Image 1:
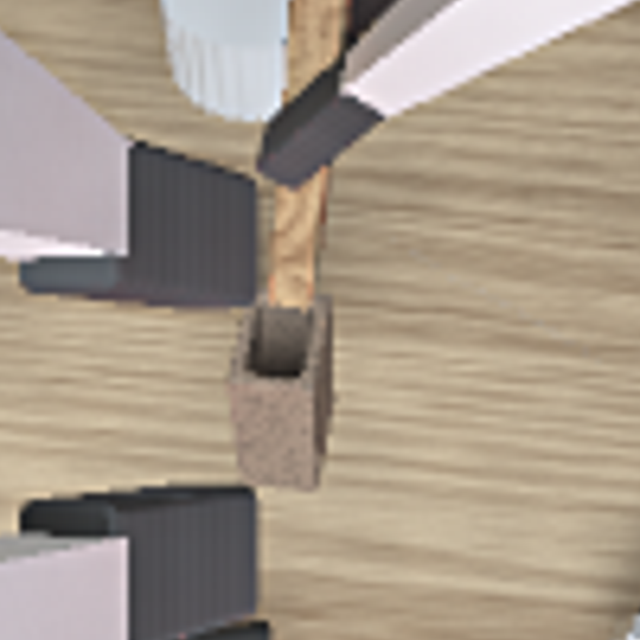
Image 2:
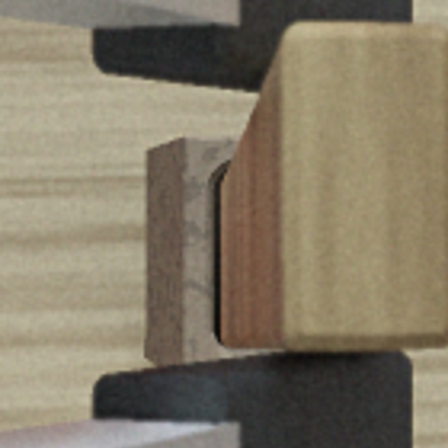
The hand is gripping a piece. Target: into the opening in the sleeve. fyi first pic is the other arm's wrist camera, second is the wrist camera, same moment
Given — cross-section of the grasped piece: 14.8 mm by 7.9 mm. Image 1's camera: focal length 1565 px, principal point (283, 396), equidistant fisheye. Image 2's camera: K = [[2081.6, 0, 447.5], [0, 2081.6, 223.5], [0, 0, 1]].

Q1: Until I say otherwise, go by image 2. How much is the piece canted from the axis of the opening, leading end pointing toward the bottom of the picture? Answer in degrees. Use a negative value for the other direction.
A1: +3
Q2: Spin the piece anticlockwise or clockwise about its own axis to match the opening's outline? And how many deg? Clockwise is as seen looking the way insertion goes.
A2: 0°
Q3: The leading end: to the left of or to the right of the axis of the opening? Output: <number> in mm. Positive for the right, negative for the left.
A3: -4
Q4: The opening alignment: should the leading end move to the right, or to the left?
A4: right
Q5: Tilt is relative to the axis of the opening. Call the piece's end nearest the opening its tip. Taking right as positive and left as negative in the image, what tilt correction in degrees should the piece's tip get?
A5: -6°
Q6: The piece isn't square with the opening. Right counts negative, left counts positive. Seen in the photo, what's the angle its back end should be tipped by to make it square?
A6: -6°
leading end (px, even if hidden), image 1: (295, 276)
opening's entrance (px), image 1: (280, 336)
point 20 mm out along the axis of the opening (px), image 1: (275, 276)
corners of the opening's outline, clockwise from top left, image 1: (260, 296), (315, 303), (300, 378), (243, 371)
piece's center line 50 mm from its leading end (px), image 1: (310, 110)
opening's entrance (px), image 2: (272, 259)
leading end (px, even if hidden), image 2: (266, 263)
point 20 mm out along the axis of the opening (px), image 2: (307, 263)
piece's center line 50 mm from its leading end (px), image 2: (308, 232)
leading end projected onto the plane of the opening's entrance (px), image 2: (233, 259)
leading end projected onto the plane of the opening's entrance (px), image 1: (298, 339)
